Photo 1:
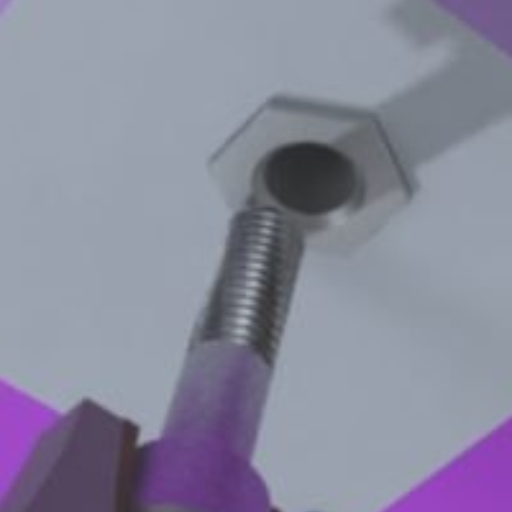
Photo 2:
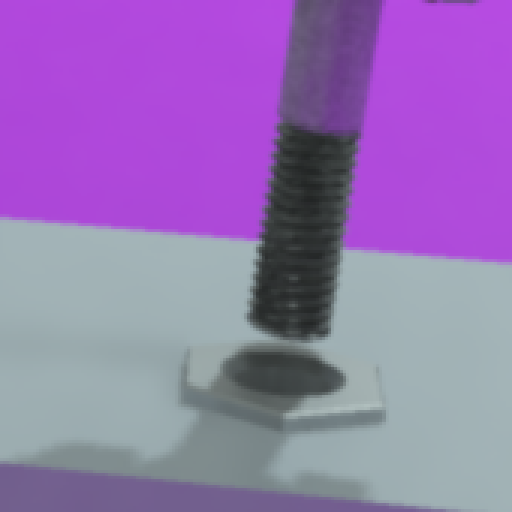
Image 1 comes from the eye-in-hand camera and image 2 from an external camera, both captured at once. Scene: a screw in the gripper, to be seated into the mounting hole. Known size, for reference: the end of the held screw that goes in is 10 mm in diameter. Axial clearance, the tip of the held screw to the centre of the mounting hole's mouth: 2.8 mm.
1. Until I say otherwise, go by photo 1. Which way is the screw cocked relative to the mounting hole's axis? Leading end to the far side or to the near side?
Far side
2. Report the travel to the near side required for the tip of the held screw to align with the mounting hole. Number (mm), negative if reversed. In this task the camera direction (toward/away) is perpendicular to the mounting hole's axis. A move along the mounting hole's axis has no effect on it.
6.3
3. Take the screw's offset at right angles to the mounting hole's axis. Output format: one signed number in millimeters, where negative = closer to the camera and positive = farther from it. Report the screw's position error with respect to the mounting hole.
6.3
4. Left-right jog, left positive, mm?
-4.3 mm
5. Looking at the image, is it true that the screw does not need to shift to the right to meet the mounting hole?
No
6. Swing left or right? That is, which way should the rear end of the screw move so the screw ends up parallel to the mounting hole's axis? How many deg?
Right, 4 degrees
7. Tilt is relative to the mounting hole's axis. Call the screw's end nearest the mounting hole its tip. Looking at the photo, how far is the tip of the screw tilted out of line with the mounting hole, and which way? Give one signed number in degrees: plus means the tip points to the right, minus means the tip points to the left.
4°
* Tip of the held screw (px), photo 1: (265, 235)
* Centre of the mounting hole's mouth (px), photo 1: (308, 186)
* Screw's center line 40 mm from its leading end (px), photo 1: (195, 483)
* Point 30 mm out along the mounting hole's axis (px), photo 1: (284, 370)
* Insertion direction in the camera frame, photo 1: [0.10, -0.60, 0.79]
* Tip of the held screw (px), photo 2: (287, 327)
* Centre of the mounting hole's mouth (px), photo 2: (283, 373)
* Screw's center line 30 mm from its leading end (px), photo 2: (327, 71)
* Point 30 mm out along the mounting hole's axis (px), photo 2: (300, 107)
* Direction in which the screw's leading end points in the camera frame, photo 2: [-0.13, 0.98, 0.13]
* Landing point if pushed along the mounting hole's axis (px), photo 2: (286, 351)
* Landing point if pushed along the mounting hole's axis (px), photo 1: (268, 220)
